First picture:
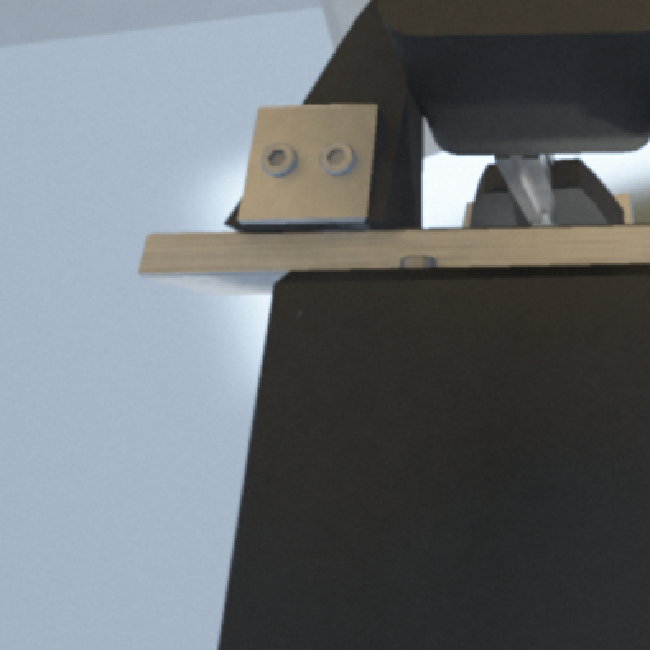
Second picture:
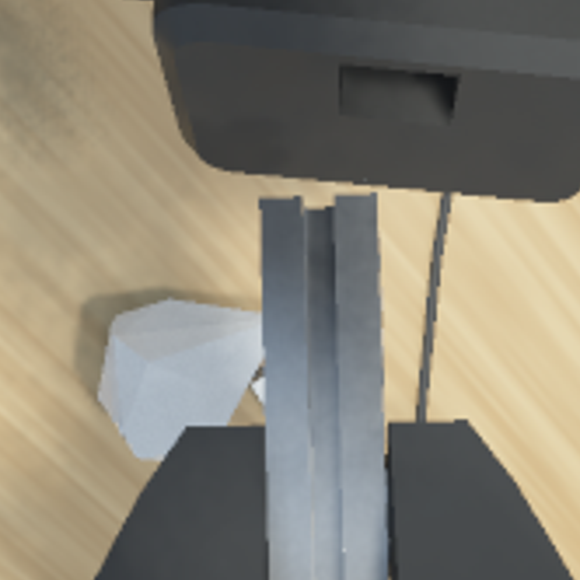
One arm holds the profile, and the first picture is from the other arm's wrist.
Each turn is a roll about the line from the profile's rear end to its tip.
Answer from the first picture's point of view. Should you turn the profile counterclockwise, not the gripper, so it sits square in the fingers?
yes
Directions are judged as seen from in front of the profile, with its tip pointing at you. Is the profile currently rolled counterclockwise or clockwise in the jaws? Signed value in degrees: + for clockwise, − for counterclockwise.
3.5
